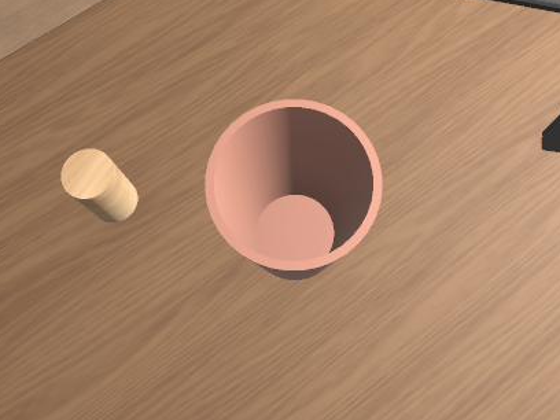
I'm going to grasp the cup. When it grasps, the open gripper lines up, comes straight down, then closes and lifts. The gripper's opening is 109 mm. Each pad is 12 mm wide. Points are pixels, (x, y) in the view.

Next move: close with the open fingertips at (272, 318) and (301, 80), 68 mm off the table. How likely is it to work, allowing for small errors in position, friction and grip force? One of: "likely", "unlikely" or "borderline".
likely
